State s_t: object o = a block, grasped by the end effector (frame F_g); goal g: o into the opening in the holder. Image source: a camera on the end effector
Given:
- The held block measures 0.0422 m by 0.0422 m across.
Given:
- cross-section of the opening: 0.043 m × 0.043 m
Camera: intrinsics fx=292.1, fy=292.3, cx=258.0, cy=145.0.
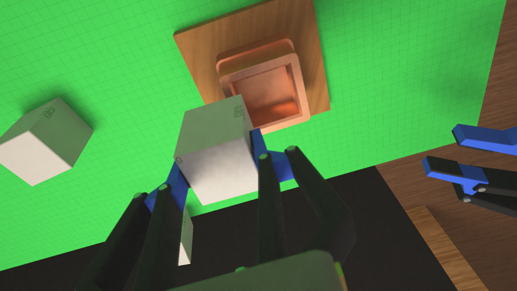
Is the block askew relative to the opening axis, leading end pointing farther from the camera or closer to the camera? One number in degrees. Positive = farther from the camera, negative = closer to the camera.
1

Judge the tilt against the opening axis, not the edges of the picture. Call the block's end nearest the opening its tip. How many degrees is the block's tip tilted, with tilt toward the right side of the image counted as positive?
2°

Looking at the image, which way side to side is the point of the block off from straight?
Right

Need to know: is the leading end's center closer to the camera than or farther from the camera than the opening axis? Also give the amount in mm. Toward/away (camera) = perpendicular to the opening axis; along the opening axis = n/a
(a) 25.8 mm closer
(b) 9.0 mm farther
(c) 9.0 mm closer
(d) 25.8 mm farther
b

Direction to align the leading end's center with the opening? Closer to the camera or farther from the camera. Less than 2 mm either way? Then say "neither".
Closer

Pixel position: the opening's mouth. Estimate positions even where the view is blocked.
(267, 100)

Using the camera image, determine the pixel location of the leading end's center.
(223, 126)

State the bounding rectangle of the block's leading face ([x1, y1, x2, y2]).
[186, 94, 257, 153]

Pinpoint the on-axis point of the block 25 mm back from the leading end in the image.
(222, 145)

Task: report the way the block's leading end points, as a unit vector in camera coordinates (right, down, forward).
[-0.08, -0.58, 0.81]

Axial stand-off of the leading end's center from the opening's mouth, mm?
11.8 mm

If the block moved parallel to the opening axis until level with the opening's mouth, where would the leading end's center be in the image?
(223, 117)

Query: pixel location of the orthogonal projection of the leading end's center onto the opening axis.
(270, 108)

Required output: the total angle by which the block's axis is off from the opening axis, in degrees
3
